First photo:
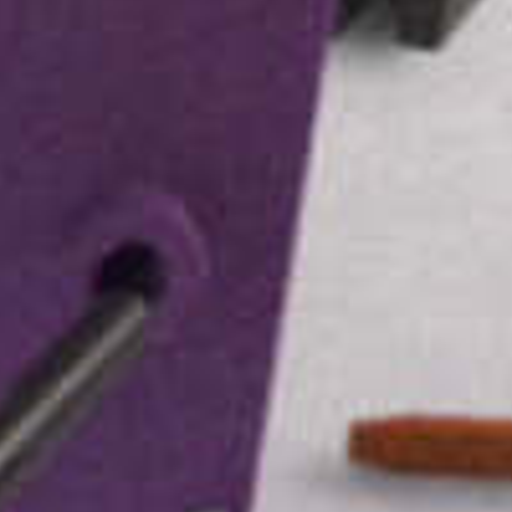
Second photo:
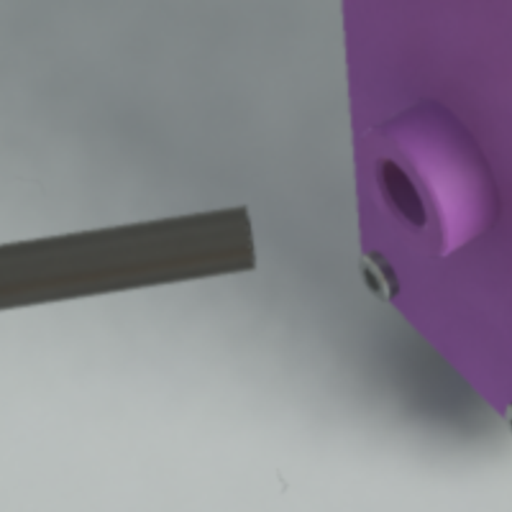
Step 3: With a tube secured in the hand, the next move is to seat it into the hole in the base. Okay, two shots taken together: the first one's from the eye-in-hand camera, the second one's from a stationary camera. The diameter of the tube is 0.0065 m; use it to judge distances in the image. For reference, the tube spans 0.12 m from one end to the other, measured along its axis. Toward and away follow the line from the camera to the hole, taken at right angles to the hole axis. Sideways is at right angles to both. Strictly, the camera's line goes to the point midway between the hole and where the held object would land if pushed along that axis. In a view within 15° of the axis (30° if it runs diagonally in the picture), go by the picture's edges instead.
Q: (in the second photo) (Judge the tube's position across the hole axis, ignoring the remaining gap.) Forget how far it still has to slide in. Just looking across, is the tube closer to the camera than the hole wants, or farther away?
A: farther away

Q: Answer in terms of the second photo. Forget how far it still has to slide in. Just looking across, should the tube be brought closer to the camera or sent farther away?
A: closer

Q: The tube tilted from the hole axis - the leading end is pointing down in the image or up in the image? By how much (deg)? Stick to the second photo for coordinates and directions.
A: Down, 21°

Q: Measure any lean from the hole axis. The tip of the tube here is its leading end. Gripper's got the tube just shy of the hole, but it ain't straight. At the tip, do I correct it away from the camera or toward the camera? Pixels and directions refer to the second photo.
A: Away

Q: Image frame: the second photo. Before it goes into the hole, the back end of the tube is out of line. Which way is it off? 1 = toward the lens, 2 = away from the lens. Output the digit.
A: 2

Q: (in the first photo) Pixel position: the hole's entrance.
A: x=132, y=280

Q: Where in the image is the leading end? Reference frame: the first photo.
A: x=120, y=325

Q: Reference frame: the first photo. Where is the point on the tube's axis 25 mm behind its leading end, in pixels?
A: x=13, y=434

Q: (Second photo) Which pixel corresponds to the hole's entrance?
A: x=400, y=195

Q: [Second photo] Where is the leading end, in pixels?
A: x=250, y=237

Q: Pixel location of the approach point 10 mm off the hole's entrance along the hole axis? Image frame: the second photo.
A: x=320, y=242

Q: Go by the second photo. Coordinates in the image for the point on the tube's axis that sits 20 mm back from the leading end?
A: x=51, y=269

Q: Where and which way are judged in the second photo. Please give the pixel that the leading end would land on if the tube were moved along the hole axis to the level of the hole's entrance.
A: x=377, y=164

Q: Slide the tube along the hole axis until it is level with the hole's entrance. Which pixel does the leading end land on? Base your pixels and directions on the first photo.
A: x=95, y=266

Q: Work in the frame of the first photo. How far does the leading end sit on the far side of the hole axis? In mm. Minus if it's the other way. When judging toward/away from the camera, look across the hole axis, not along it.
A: -3
